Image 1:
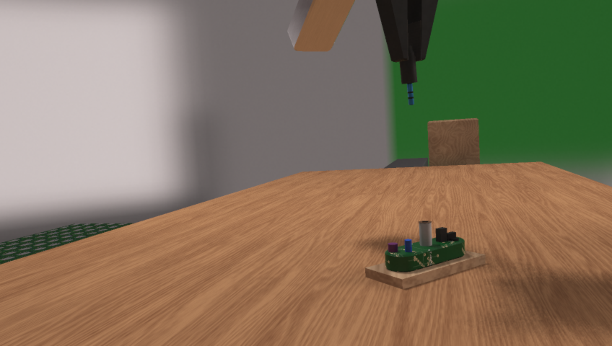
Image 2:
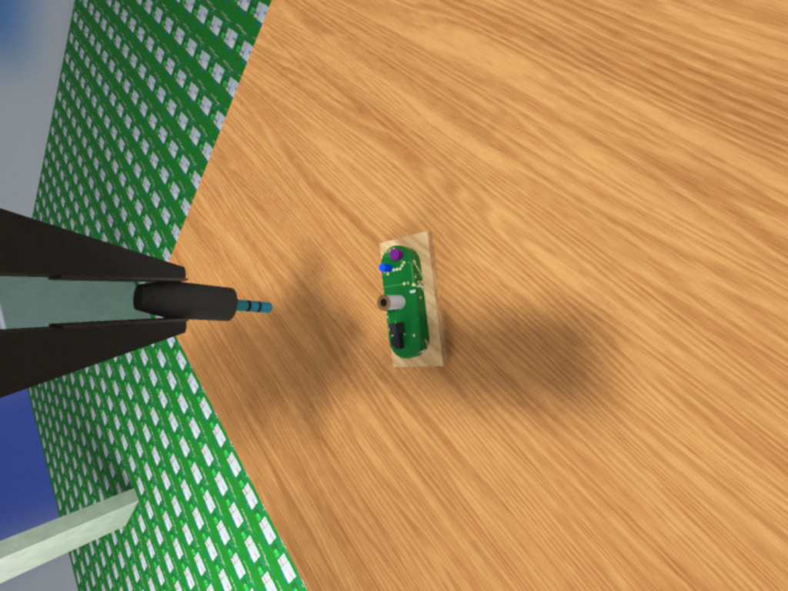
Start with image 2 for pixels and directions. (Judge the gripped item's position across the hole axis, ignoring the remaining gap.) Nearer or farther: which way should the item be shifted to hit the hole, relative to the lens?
Farther

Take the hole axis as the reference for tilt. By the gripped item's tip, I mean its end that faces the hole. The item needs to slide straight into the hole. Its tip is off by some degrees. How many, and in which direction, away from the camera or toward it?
3 degrees, toward the camera.

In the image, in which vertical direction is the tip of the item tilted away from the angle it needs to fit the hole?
Down
